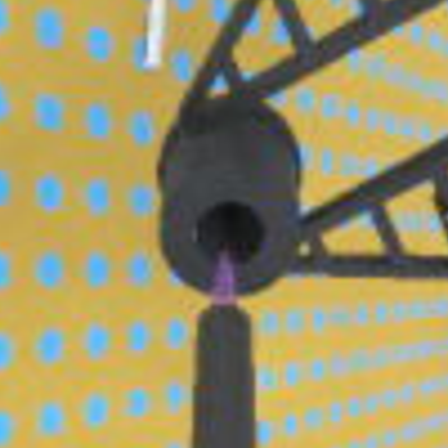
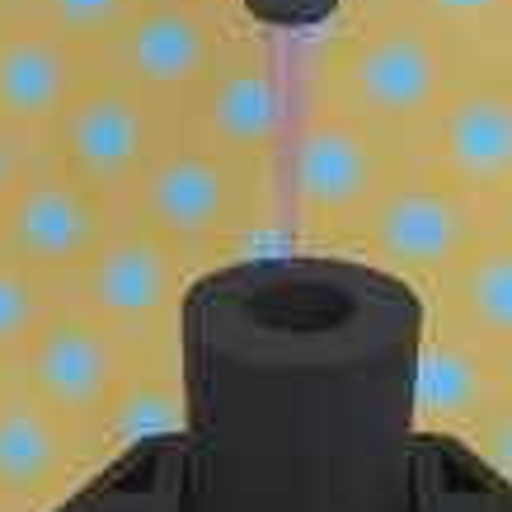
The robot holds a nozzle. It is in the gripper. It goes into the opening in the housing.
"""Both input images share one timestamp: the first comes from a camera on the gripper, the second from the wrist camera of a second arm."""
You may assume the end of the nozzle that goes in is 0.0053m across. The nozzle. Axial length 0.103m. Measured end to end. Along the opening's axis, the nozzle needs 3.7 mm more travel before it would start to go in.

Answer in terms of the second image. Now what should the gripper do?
It's lined up and straight, so guide it straight in.
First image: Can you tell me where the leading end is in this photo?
(224,253)
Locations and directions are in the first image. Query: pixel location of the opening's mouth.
(230,234)
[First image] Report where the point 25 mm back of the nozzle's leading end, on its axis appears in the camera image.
(224,328)
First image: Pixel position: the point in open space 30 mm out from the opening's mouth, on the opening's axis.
(230,320)
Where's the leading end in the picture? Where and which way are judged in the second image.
(289,265)
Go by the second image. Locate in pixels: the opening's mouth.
(301,306)
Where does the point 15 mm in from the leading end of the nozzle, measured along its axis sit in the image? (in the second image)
(290,117)
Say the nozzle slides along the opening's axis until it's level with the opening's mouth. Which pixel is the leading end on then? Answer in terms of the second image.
(289,298)
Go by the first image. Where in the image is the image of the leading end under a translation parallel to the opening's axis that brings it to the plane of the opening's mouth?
(224,244)
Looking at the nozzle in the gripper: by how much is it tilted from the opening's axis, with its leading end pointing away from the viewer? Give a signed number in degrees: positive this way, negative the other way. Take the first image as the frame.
0
